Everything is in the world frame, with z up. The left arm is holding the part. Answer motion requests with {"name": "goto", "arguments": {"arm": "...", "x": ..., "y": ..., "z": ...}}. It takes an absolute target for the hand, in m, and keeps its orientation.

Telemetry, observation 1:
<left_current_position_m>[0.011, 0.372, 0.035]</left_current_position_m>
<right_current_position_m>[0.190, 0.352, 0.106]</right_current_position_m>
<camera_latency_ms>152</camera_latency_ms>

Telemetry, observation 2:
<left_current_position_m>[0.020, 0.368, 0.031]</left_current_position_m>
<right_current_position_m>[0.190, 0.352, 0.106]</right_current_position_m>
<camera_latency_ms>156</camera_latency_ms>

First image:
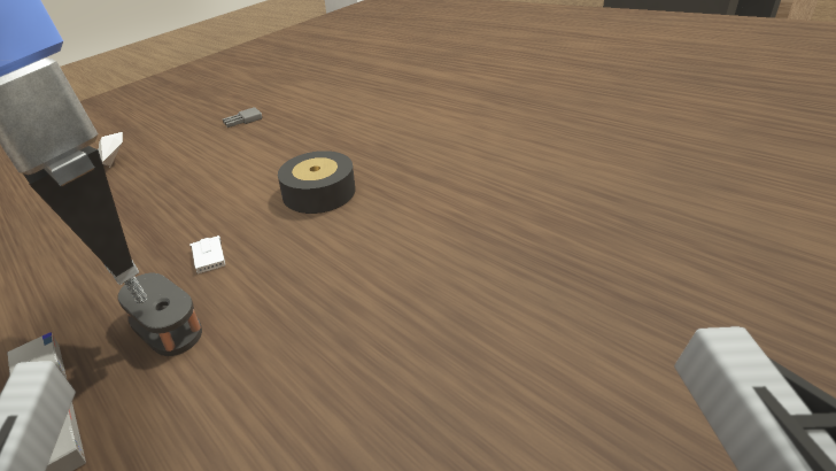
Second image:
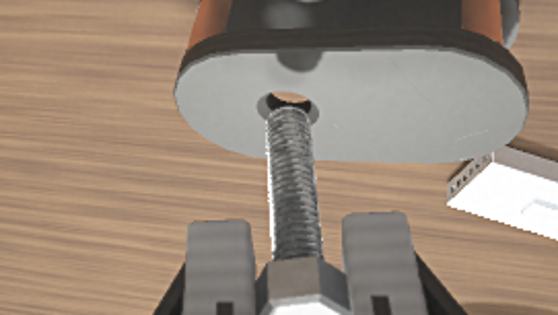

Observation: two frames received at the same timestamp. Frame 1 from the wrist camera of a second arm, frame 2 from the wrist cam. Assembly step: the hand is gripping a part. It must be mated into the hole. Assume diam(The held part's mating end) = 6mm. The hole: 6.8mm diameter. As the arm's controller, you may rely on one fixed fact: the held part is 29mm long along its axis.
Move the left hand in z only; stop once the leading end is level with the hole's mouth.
{"name": "goto", "arguments": {"arm": "left", "x": 0.020, "y": 0.368, "z": 0.024}}
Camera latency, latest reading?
156 ms
